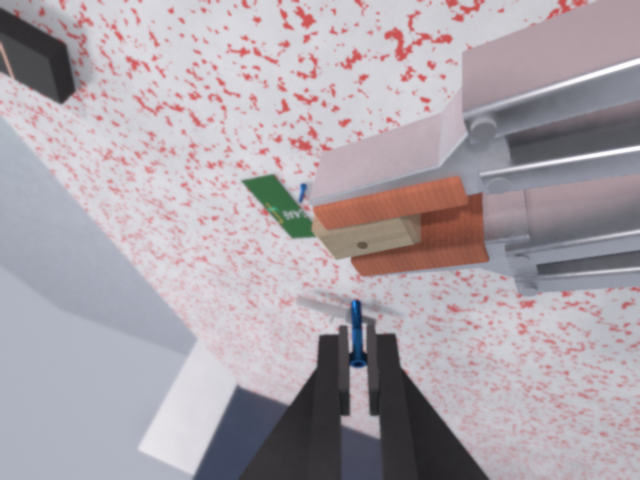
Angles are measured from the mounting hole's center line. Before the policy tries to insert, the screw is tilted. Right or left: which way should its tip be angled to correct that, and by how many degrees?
Right, 6 degrees
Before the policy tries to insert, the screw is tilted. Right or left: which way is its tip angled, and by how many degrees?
Left, 6 degrees
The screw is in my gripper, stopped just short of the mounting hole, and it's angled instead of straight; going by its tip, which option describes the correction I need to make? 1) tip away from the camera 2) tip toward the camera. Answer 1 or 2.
2
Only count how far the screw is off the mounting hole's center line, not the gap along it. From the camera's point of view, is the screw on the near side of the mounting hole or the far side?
The far side.
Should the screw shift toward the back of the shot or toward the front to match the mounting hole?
Toward the front
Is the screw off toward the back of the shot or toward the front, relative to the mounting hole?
Toward the back
